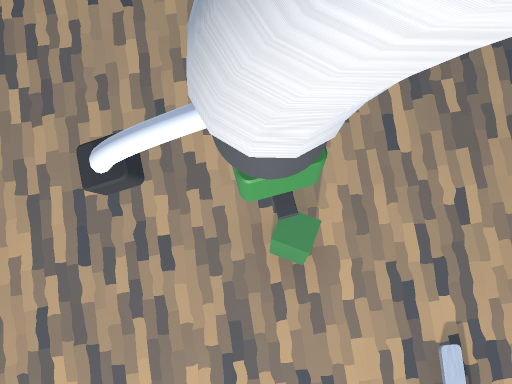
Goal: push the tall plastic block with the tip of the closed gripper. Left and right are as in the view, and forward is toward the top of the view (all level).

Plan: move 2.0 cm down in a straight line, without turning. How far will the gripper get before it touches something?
All the way
